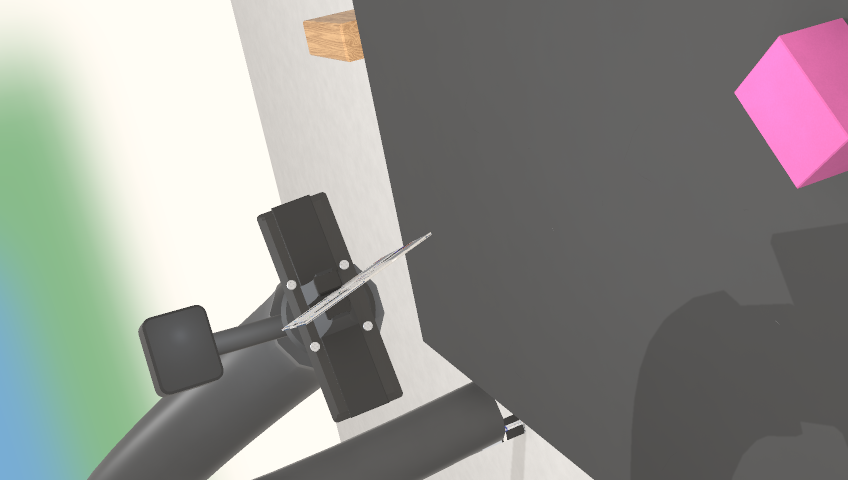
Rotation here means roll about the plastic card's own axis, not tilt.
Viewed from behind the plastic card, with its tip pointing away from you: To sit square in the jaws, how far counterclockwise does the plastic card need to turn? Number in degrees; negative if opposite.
+14.8

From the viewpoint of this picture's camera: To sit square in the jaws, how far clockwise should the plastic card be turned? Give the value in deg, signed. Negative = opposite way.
+14.8

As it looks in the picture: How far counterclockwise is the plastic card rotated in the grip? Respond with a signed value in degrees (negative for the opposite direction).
+14.8
